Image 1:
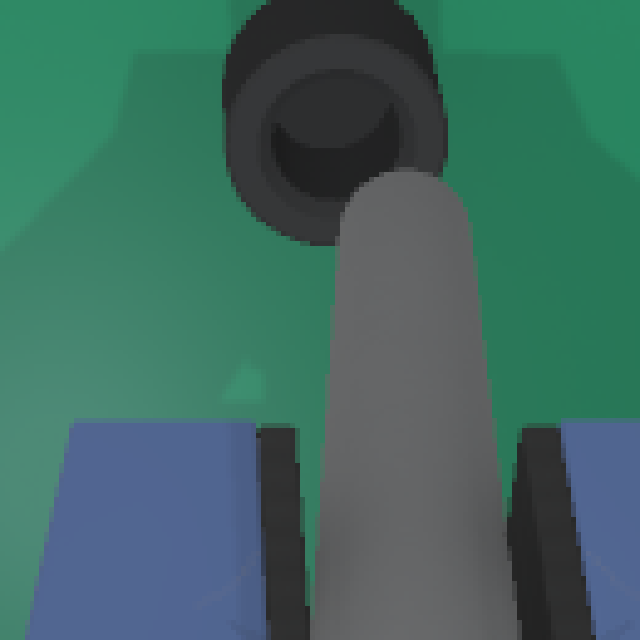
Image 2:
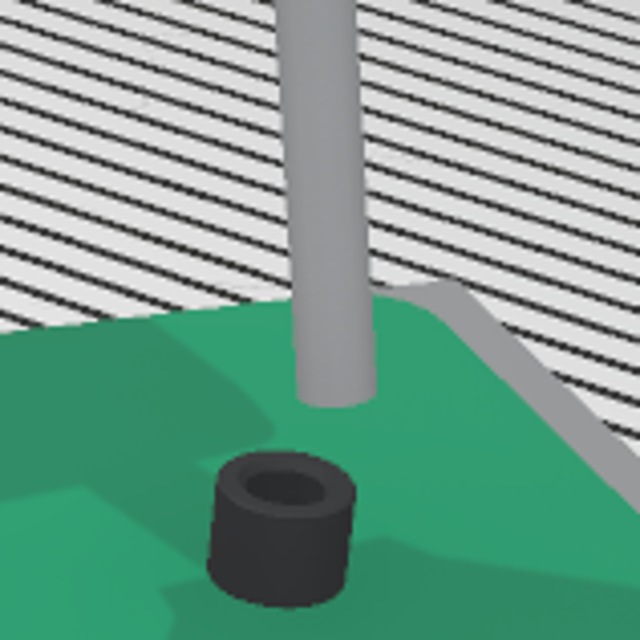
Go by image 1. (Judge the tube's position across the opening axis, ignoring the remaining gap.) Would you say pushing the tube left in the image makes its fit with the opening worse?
No
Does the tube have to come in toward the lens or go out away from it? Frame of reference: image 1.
in
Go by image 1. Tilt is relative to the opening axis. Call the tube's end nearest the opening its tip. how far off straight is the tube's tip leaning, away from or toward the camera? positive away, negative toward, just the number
+11°
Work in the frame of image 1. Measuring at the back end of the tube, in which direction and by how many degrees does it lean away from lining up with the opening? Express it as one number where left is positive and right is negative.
+2°
